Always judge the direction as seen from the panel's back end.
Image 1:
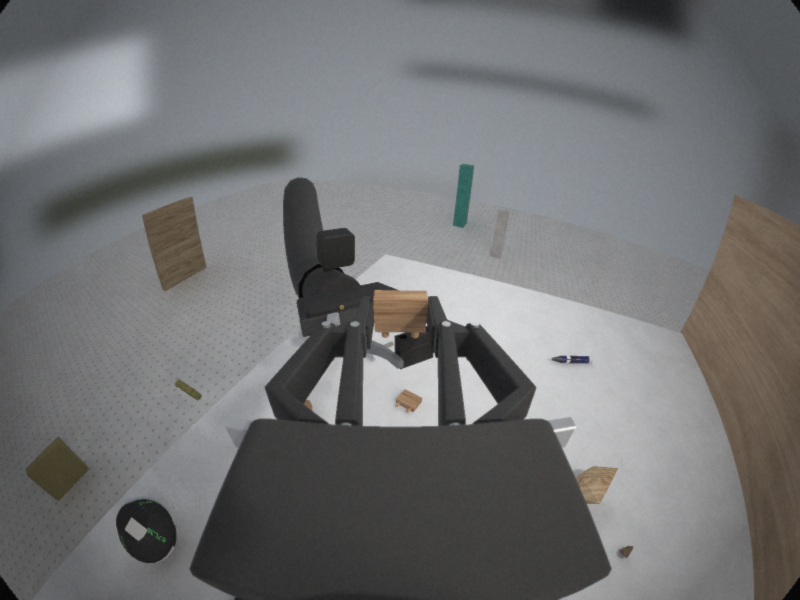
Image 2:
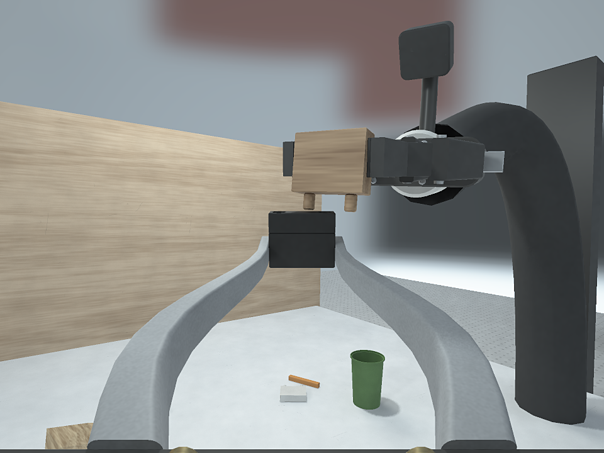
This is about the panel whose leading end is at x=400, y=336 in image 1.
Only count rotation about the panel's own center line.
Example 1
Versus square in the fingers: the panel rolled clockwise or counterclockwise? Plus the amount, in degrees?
0 degrees
